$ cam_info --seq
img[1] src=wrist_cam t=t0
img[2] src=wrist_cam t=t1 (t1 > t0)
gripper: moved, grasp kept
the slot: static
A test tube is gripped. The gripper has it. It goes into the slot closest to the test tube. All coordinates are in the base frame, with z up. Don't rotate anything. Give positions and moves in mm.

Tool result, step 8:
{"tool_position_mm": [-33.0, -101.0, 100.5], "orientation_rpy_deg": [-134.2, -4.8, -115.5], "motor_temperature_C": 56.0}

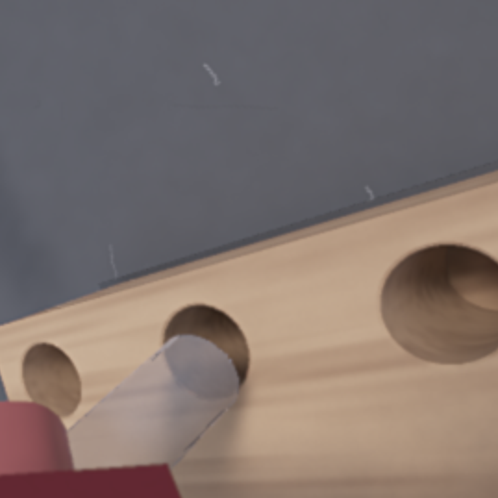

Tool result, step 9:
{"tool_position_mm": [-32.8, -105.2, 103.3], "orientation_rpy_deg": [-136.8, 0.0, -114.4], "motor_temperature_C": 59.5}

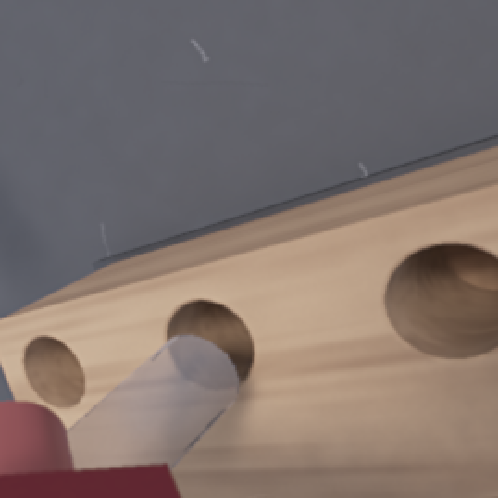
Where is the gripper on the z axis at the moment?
103.3 mm

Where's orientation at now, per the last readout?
[-136.8, 0.0, -114.4]
